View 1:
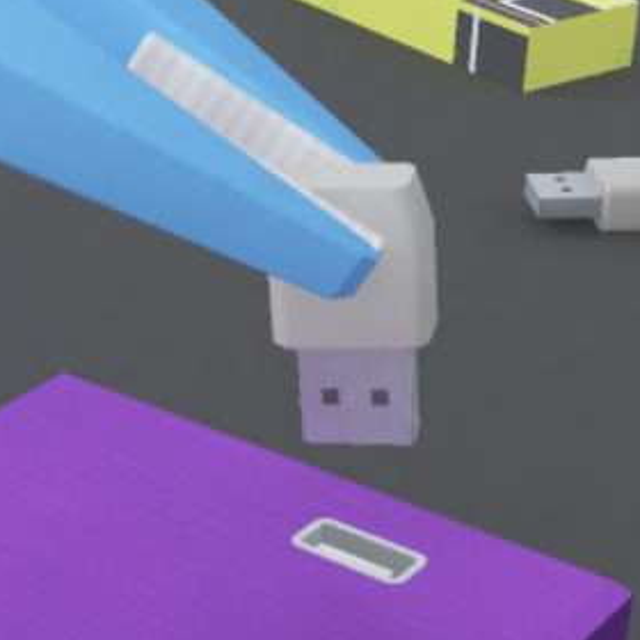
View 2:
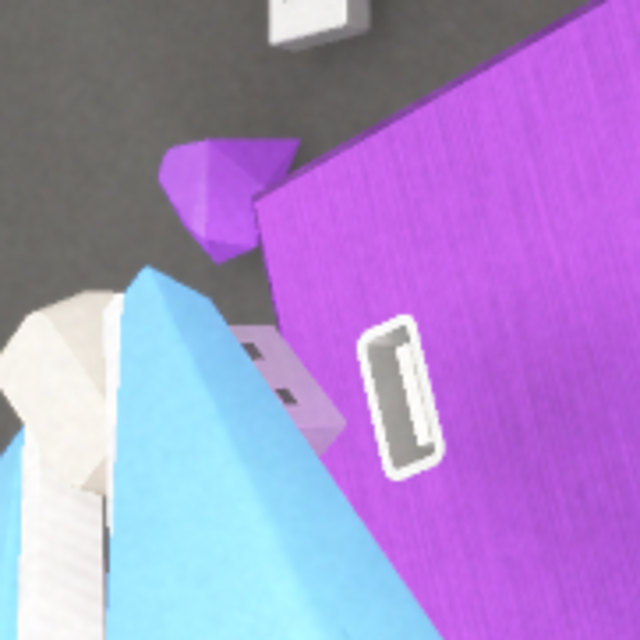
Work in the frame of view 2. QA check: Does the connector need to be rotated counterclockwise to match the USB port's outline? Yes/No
No
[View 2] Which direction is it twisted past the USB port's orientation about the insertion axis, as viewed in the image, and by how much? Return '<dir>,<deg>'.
counterclockwise,24
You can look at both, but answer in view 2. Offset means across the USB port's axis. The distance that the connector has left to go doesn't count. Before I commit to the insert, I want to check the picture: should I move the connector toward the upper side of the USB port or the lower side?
Move it toward the upper side in the picture.
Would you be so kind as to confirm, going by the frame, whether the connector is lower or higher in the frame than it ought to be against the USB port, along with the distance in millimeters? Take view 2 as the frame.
Lower, 1 mm
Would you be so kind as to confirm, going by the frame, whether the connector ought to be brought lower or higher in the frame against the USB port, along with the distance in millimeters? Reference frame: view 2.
Higher, 1 mm
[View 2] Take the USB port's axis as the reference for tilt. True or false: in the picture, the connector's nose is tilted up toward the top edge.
True
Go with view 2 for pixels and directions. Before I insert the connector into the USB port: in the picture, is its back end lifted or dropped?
Dropped
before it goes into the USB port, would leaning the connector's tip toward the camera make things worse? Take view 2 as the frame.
no
